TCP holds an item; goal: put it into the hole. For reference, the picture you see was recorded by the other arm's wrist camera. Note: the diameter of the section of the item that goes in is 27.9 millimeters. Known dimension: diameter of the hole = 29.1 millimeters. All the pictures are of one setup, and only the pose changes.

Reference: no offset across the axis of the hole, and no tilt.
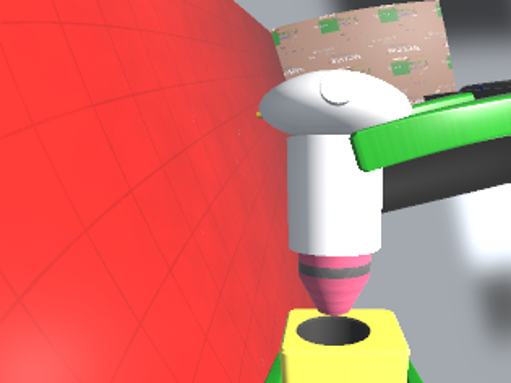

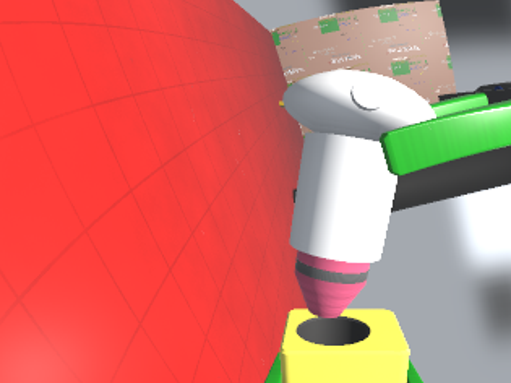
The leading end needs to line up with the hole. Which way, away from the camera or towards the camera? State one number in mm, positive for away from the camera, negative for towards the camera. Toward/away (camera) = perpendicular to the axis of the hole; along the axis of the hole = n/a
2

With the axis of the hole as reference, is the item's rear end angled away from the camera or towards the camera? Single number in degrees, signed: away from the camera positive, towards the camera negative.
-1

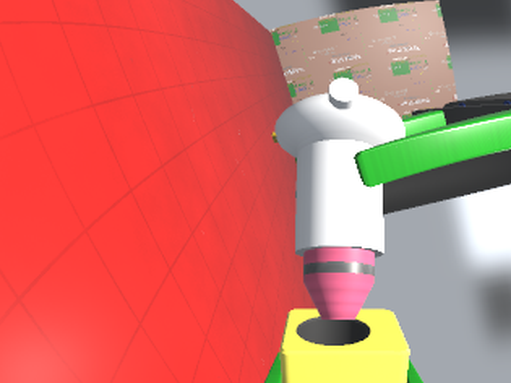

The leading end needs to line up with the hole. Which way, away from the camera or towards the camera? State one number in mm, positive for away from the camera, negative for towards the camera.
6

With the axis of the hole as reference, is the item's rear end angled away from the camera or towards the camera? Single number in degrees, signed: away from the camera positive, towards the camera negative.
22

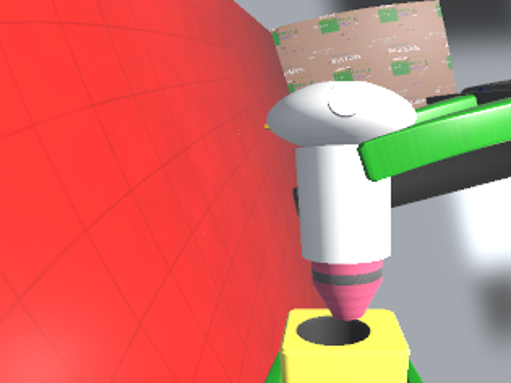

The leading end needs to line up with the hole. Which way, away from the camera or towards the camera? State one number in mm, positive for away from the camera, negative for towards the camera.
-3

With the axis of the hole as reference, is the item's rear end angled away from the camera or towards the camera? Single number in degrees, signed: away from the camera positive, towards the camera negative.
-1

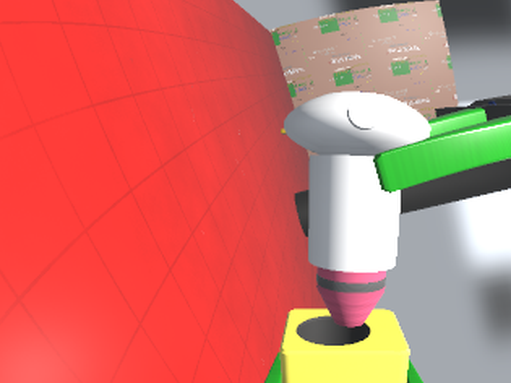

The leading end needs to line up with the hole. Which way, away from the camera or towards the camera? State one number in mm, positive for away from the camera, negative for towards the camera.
-5

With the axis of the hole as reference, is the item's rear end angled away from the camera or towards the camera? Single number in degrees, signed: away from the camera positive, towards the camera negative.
0

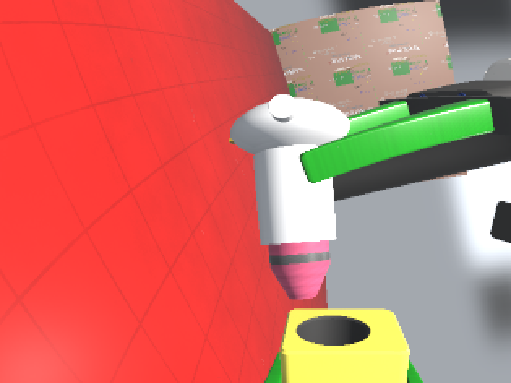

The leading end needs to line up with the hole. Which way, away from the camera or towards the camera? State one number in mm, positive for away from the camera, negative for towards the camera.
-27

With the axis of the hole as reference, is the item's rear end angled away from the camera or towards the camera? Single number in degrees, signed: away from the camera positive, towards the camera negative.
9

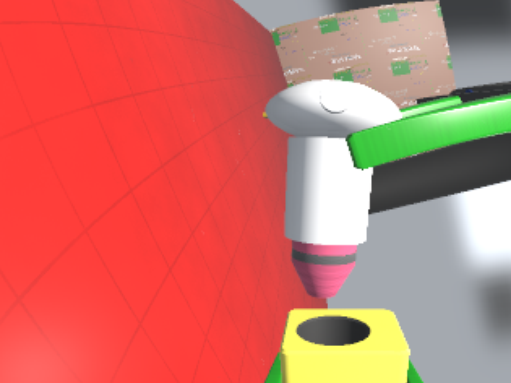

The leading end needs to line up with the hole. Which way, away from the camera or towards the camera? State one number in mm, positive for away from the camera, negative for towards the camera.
-19

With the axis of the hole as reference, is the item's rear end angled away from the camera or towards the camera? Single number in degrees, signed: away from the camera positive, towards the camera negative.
-1

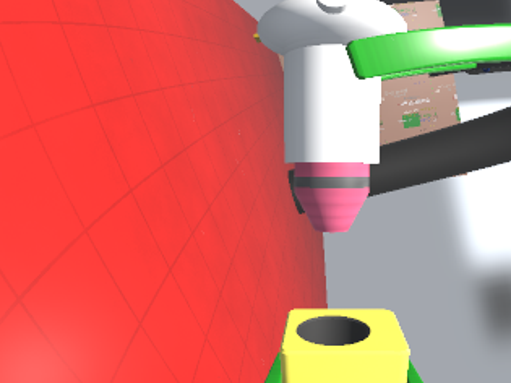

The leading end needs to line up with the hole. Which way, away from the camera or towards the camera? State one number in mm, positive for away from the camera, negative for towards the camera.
-3

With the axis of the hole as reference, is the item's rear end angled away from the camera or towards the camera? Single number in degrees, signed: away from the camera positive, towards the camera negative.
0
